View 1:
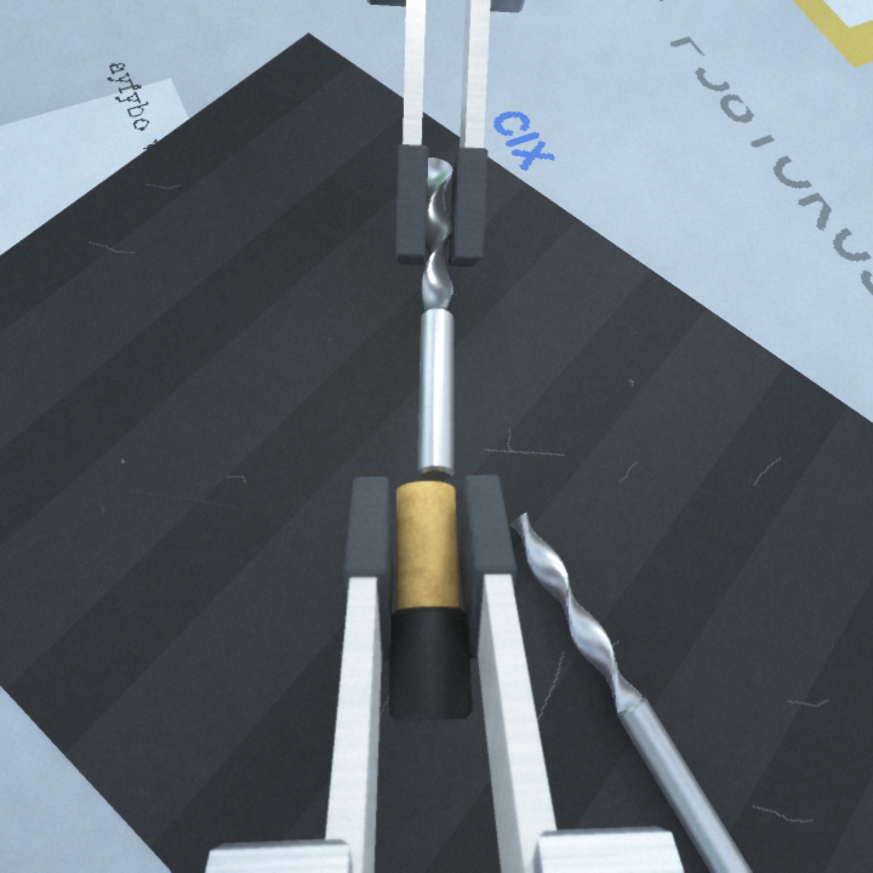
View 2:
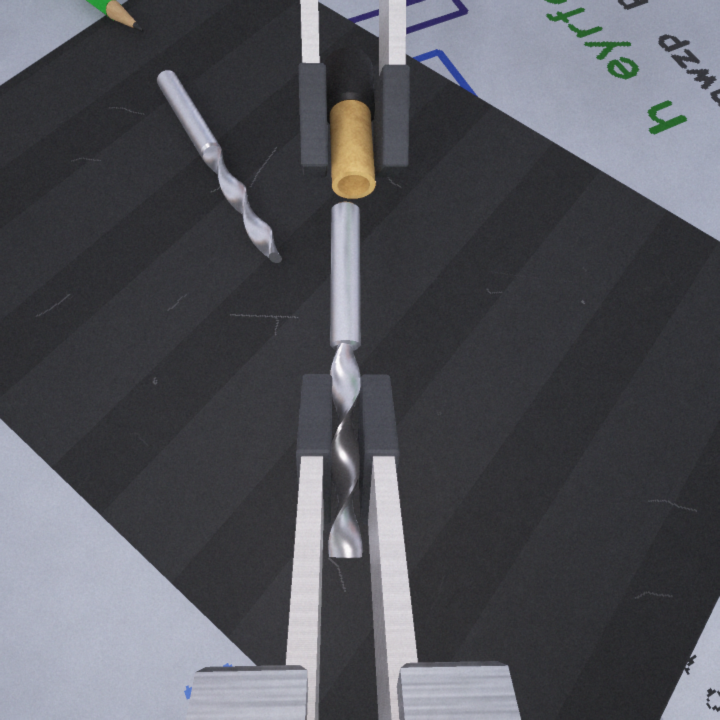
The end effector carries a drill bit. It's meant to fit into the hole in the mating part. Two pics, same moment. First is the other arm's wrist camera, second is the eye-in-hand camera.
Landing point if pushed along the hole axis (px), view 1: [436, 496]
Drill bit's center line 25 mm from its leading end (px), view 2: [345, 288]
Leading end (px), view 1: [435, 476]
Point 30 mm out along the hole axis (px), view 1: [422, 364]
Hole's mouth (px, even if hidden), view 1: [425, 490]
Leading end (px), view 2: [345, 208]
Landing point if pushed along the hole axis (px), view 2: [344, 194]
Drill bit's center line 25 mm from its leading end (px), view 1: [436, 375]

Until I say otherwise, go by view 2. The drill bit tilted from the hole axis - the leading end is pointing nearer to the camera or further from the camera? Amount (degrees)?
1° nearer

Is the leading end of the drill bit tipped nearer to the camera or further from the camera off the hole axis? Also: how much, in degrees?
1° nearer
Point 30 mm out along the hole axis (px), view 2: [358, 281]

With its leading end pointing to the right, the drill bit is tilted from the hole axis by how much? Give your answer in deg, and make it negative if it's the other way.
2

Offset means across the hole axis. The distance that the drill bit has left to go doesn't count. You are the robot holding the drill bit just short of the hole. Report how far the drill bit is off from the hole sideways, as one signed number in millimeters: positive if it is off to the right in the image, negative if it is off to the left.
-2.6 mm

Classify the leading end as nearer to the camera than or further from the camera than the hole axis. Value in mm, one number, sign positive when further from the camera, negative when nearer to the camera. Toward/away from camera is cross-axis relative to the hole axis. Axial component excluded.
3.9

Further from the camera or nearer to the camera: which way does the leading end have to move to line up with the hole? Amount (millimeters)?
3.9 mm nearer
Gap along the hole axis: 4.6 mm
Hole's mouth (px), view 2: [353, 185]
